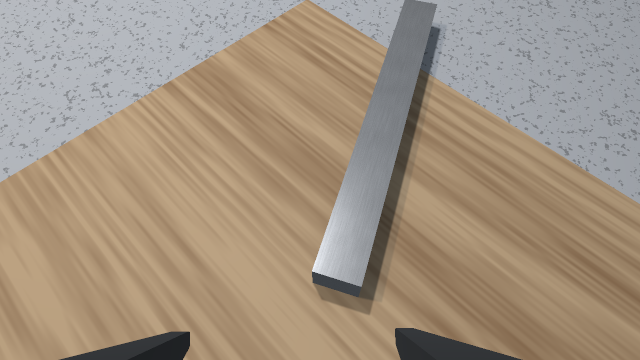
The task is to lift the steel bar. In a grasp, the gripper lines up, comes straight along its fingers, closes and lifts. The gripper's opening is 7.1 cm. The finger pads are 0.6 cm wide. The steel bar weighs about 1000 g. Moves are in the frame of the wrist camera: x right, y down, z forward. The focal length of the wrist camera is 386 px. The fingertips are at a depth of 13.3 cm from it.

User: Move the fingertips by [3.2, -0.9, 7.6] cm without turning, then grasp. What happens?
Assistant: It swings in the fingers, since they grip too far from its center of mass.

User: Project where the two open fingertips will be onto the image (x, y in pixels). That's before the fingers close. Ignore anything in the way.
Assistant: [295, 264] and [426, 263]

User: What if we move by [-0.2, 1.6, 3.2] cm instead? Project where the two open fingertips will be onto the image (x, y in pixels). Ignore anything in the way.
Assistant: [210, 344] and [375, 342]

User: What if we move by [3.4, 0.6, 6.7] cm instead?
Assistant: [299, 296] and [436, 294]

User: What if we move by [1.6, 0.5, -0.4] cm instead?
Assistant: [232, 358] and [443, 354]

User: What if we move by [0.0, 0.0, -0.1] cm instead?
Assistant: [188, 340] and [395, 336]

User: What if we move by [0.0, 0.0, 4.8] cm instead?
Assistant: [224, 297] and [375, 295]

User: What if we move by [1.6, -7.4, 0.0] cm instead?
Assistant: [235, 125] and [441, 123]

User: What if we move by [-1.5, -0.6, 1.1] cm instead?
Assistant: [159, 309] and [348, 306]
